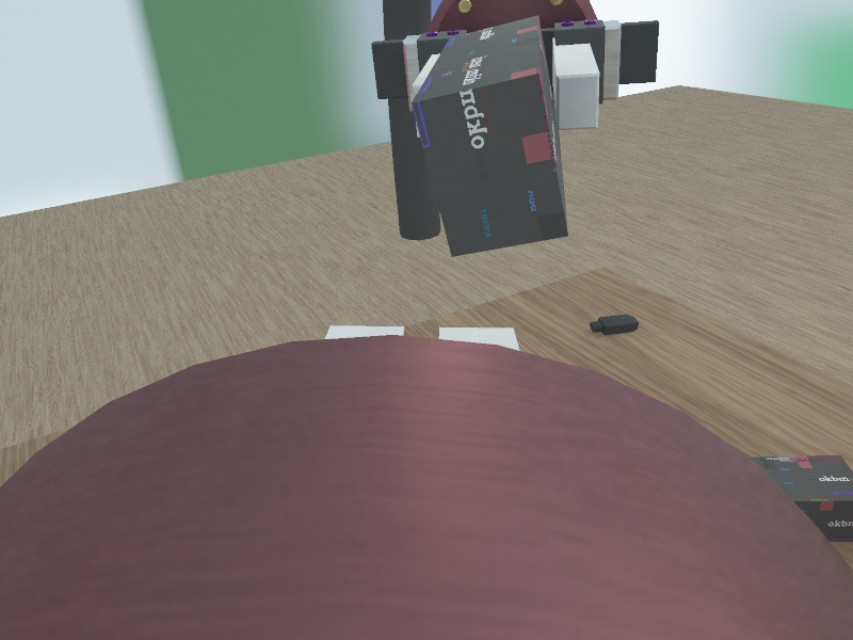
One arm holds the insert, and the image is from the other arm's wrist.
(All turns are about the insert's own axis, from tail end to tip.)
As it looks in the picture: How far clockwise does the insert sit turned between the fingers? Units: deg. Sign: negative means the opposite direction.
-9
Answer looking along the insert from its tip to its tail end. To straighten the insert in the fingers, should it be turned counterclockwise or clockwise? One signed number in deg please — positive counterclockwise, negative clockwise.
-9
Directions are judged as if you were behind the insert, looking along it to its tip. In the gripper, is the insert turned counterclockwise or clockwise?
clockwise
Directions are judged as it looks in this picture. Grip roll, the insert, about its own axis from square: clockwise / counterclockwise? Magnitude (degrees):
9° counterclockwise
